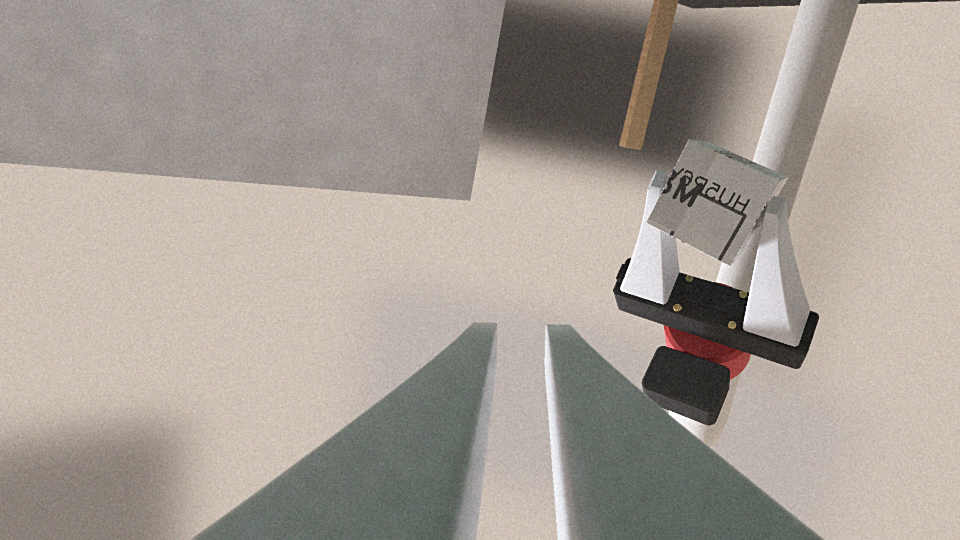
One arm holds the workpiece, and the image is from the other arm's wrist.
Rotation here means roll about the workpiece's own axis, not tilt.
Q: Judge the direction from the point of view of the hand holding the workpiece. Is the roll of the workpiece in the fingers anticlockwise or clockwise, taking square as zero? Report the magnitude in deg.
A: 13° anticlockwise
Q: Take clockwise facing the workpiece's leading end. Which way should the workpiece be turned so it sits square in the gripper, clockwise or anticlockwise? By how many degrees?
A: 13° anticlockwise
